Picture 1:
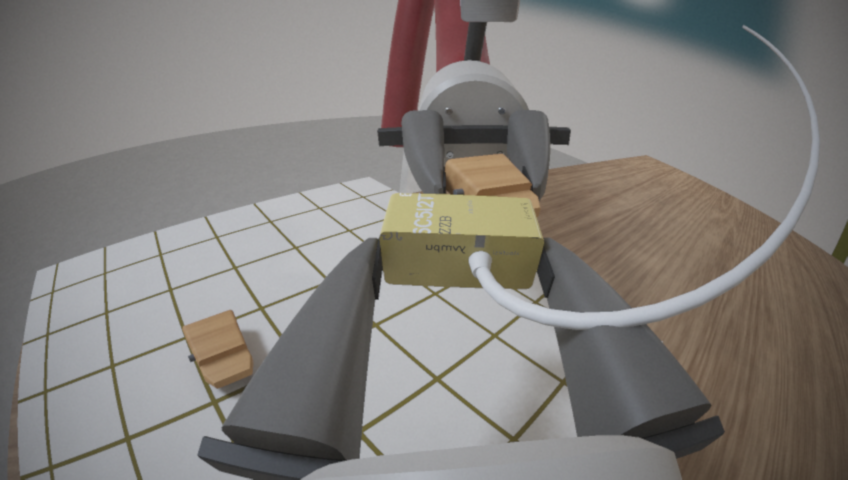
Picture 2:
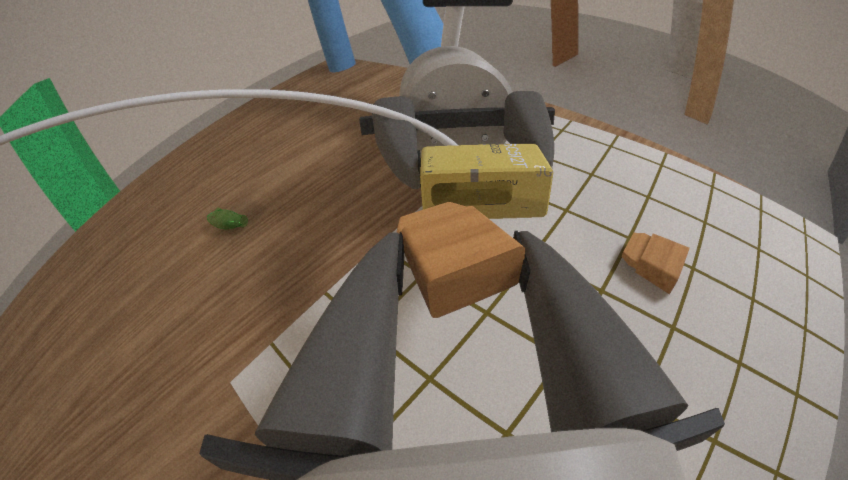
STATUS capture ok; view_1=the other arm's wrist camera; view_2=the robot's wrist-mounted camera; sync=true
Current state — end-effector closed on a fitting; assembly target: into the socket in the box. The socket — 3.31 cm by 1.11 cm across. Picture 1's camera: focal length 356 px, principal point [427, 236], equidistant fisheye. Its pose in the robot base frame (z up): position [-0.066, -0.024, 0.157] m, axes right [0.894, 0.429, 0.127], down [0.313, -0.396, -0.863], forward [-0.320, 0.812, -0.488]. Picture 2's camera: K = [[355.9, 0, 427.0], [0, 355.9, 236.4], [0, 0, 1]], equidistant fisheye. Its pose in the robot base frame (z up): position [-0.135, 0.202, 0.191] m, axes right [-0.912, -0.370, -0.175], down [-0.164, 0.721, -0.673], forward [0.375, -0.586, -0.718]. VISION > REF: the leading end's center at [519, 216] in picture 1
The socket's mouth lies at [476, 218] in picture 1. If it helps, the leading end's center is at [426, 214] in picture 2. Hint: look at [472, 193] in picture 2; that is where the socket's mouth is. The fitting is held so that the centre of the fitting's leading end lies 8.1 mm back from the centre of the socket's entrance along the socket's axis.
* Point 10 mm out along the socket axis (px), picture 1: [475, 204]
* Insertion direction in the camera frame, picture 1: [-0.06, 0.61, -0.79]
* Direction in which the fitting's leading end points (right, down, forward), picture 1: [0.34, 0.58, -0.74]
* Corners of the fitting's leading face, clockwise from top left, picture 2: [399, 217], [450, 201], [451, 212], [401, 228]
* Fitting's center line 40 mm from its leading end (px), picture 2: [476, 279]
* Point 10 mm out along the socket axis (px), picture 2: [474, 207]
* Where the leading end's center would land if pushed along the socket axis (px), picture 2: [426, 203]
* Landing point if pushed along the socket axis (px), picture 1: [522, 227]
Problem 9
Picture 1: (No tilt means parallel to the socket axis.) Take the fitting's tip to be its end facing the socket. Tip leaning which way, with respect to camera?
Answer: Away from the camera.
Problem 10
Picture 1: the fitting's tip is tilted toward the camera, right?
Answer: no
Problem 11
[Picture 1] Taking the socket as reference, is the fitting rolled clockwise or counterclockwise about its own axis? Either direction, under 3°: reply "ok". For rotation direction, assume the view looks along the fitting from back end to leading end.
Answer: ok
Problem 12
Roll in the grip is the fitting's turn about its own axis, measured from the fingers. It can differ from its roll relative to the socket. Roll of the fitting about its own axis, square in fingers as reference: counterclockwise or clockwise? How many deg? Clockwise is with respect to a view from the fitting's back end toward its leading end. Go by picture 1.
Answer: Counterclockwise, 5°
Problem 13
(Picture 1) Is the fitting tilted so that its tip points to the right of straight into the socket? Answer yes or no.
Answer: yes
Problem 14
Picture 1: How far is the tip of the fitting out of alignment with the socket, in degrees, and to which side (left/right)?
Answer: 23 degrees, right
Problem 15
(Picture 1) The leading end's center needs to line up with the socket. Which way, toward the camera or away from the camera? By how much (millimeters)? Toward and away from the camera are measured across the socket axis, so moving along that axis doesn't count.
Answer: Toward, 8.4 mm
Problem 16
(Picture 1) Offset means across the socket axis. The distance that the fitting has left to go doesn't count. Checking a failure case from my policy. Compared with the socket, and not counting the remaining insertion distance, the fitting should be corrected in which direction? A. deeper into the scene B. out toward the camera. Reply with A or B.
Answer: B
